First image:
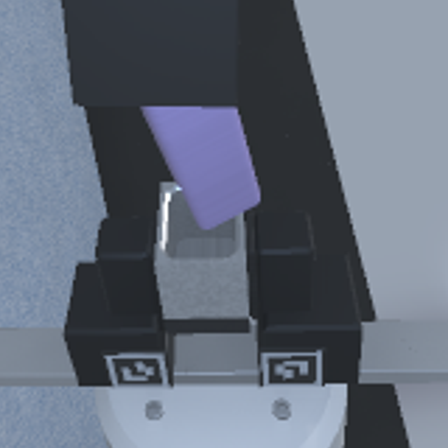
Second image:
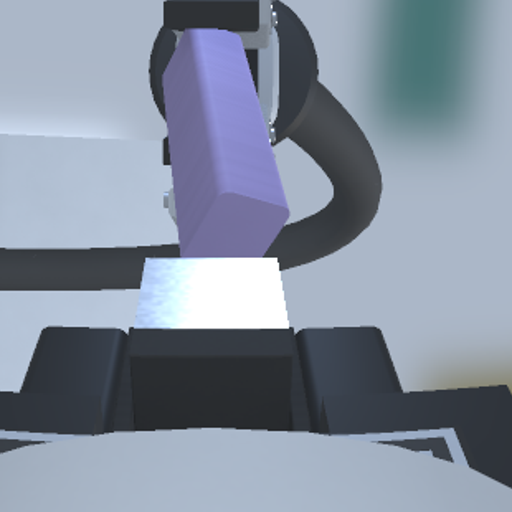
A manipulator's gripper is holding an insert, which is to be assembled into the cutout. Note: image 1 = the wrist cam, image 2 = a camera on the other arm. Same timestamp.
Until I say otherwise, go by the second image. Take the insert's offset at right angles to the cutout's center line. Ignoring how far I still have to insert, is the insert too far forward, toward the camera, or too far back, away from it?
It's too far forward.

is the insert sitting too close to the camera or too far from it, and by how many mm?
too close to the camera, 6 mm

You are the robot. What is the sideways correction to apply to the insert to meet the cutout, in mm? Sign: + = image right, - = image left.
-4 mm

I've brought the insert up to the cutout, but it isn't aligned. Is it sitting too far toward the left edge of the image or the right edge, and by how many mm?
The right edge, 4 mm

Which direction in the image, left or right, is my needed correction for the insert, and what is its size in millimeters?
Left, 4 mm

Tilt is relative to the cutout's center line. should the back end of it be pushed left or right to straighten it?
right

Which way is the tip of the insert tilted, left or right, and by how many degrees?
Right, 5 degrees

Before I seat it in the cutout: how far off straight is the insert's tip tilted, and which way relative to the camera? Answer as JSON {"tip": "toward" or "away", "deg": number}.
{"tip": "away", "deg": 18}

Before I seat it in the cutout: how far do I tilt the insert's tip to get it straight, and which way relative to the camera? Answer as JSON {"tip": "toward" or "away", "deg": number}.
{"tip": "toward", "deg": 18}

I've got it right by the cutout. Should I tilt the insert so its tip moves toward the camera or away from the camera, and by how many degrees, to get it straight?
Tip toward the camera, 18°
